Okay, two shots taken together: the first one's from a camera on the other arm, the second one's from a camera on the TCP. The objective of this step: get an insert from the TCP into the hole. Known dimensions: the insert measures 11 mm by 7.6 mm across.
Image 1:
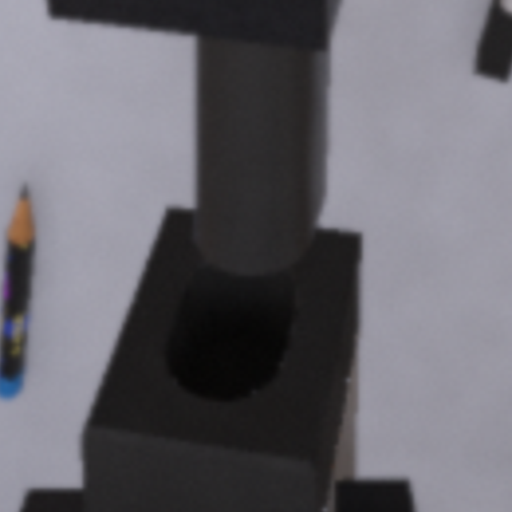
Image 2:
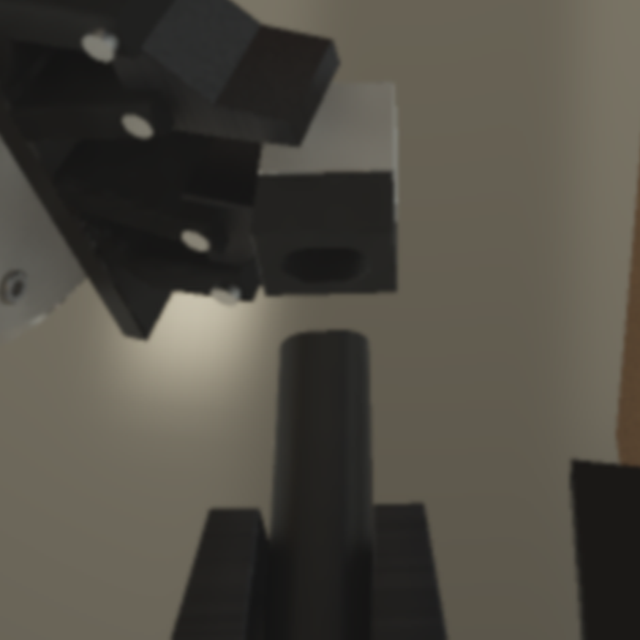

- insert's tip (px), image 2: (324, 346)
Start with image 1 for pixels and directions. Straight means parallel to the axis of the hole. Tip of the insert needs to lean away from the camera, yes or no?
Yes
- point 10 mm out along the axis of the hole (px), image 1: (232, 199)
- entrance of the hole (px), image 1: (233, 320)
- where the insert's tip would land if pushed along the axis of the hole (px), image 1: (262, 321)
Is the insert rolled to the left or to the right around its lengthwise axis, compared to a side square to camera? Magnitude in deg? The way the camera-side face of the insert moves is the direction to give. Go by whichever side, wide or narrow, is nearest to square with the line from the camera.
left, 16 deg
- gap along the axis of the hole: 9.3 mm
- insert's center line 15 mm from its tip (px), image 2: (322, 487)
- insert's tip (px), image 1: (262, 208)
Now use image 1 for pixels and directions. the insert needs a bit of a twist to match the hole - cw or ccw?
ccw
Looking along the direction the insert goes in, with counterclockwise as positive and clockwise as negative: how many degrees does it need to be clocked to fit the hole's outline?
3°
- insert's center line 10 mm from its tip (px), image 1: (264, 74)
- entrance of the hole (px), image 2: (326, 265)
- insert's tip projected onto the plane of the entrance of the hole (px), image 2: (329, 273)
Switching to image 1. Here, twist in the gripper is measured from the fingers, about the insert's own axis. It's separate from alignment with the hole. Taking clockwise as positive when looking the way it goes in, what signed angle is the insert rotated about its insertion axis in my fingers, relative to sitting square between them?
3°
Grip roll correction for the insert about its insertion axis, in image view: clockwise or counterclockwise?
counterclockwise
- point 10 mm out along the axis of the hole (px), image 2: (320, 344)
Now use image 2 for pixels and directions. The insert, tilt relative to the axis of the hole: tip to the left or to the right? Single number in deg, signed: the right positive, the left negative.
-3
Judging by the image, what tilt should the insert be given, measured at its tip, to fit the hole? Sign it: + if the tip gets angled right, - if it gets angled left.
3°
